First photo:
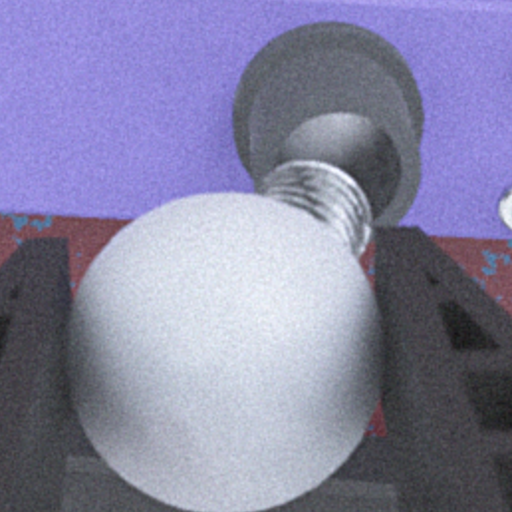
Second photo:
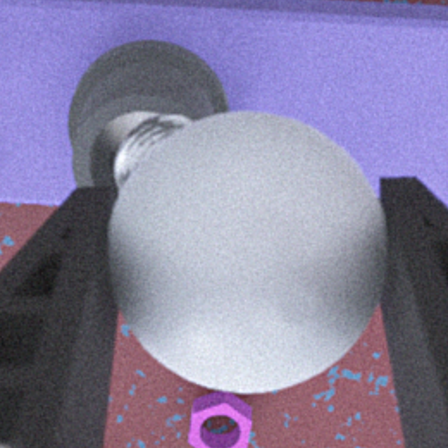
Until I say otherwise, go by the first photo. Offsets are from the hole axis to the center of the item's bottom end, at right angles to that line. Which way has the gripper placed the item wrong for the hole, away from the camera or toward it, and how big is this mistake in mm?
Away from the camera, 1.7 mm.
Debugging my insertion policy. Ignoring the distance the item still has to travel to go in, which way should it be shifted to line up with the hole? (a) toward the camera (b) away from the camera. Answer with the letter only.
a
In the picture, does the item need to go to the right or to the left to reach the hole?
It needs to go to the right.
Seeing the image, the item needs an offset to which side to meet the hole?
The right
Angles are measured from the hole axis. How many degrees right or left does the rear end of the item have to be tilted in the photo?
19° right.
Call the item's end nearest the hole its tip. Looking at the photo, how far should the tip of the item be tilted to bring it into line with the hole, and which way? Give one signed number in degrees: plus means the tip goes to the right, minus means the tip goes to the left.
-19°
